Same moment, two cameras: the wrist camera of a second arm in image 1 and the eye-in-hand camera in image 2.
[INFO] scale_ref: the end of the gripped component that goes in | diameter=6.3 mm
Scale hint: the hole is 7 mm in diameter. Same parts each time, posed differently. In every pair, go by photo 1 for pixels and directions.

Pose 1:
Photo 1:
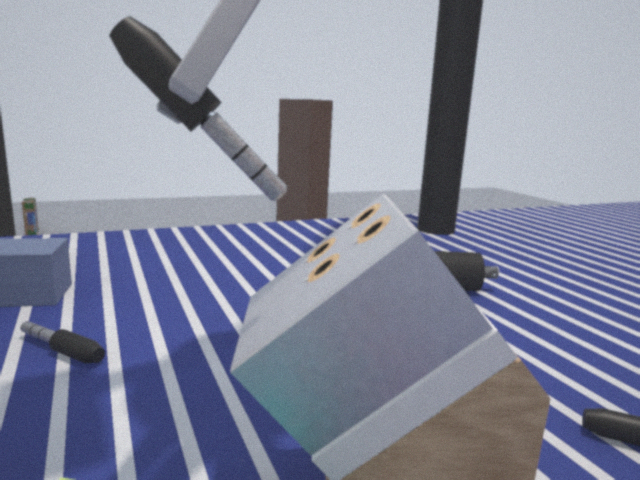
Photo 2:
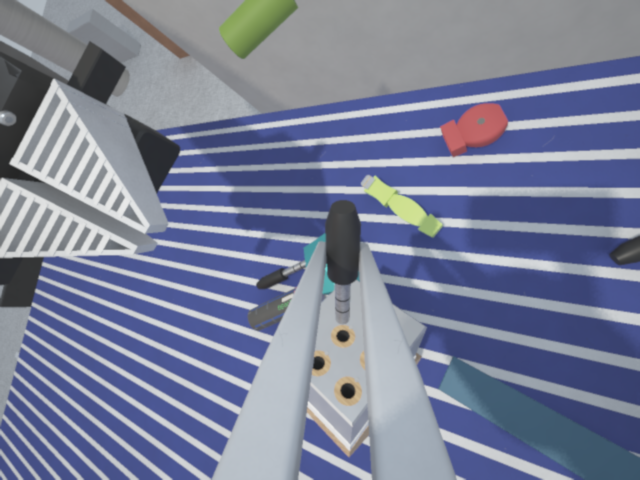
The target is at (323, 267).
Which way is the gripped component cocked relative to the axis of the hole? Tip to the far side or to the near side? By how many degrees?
far side, 2.7°
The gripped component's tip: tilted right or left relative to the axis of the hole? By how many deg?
right, 3.8°
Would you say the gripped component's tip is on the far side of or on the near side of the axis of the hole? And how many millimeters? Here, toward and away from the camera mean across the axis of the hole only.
far side, 1.9 mm
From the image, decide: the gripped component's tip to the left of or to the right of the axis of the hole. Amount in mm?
right, 4.1 mm
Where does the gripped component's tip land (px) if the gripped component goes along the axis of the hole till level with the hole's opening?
(332, 257)

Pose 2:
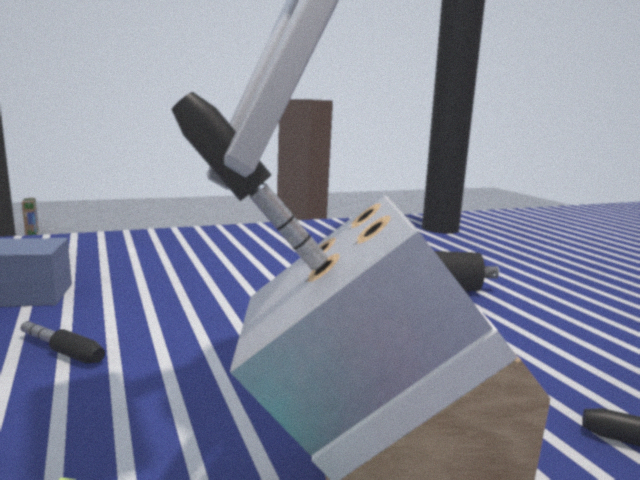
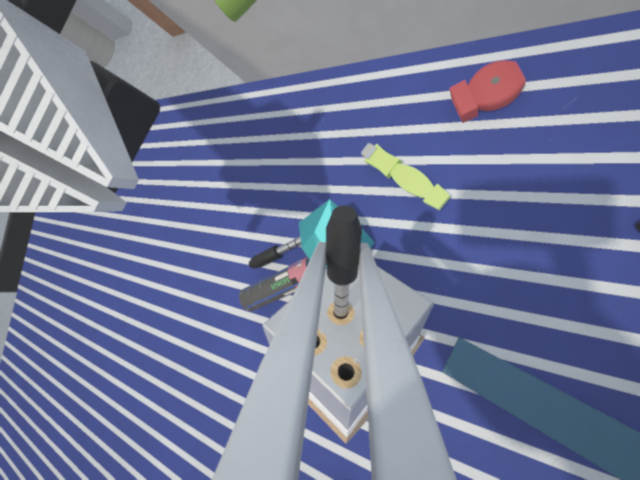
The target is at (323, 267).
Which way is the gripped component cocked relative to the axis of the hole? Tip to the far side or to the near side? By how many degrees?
0.0°
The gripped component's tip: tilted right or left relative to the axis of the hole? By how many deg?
0.0°
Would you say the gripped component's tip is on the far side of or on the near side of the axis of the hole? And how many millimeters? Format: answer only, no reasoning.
0.0 mm
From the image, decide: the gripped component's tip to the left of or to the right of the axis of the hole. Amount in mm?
0.0 mm
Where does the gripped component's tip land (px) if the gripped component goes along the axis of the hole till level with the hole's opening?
(323, 267)

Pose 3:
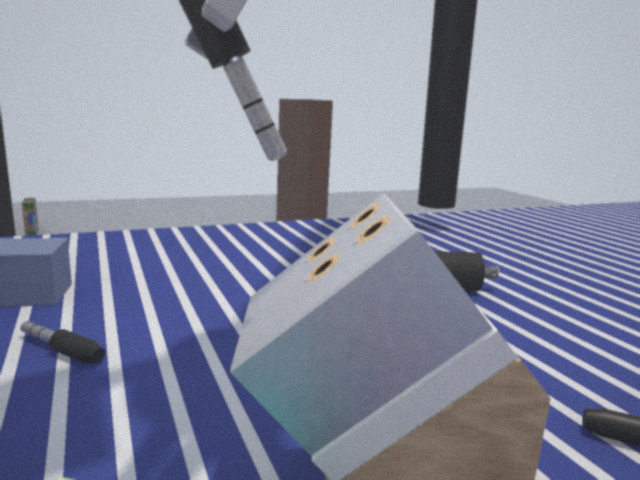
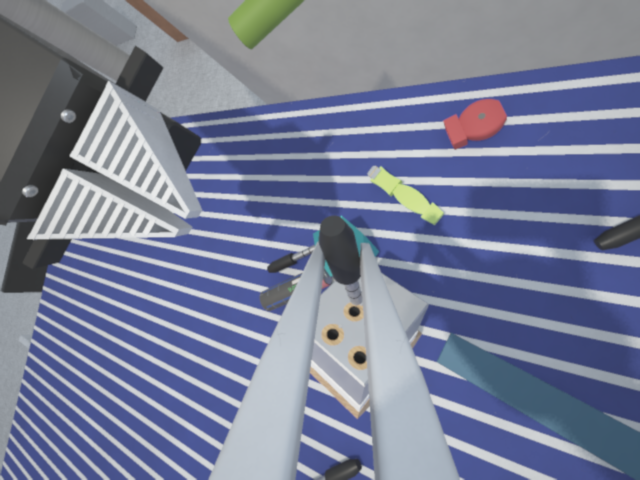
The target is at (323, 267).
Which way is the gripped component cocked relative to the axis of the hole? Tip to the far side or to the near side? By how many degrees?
far side, 3.9°
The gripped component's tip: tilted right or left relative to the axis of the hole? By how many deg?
left, 13.6°
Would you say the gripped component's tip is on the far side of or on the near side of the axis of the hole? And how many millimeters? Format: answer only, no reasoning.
far side, 5.7 mm
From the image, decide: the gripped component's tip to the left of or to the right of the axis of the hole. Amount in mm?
right, 10.7 mm
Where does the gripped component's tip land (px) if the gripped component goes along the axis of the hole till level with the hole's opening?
(347, 241)

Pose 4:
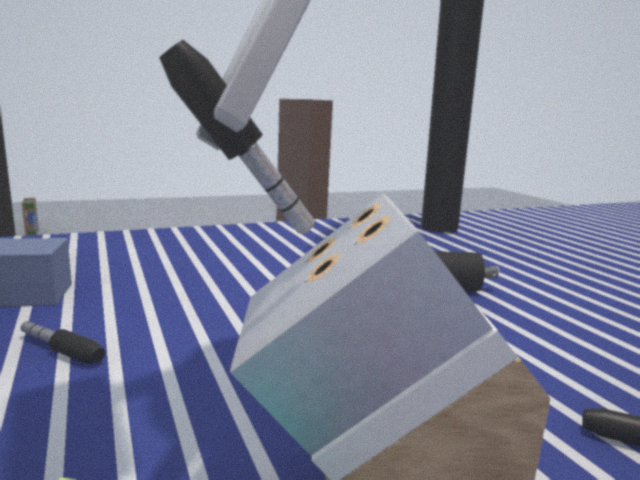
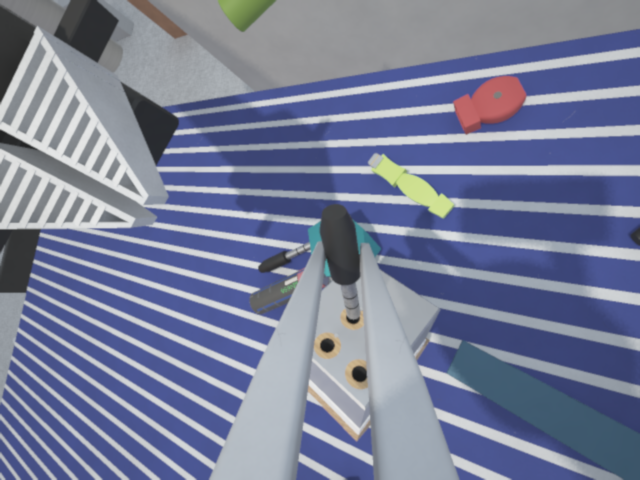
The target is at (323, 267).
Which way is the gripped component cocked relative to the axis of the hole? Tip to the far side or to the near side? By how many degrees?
far side, 8.5°
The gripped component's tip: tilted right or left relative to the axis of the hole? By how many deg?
left, 2.4°
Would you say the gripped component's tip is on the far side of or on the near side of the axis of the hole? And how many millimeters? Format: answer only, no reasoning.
far side, 2.0 mm
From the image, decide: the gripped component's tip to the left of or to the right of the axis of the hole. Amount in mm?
right, 3.9 mm
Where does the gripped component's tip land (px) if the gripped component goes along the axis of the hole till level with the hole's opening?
(332, 257)
